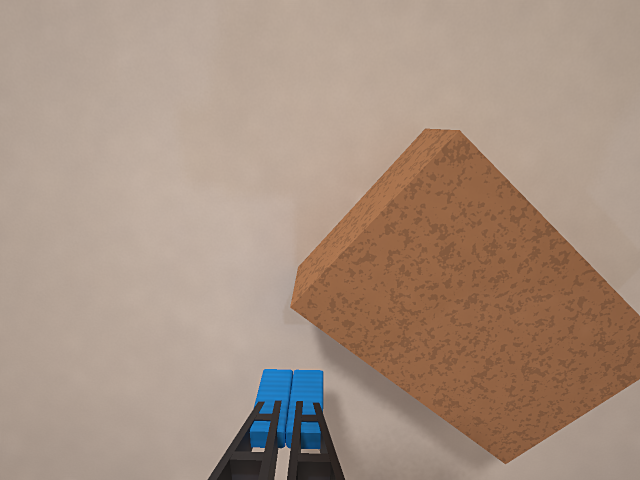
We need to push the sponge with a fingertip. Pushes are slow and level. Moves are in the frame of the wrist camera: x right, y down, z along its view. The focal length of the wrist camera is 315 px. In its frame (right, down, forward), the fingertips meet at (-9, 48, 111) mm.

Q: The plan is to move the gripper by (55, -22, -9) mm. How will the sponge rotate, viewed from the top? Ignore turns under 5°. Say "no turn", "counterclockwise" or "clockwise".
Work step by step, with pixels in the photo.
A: The push goes from (293, 376) to (460, 320).
In the photo, it goes mostly right.
The center of mass is at (467, 306). Projected to the push's height, it's at (473, 314).
The push's line passes through the center of mass.
Pushing right, through the center of mass, slides it with almost no turn.
Answer: no turn
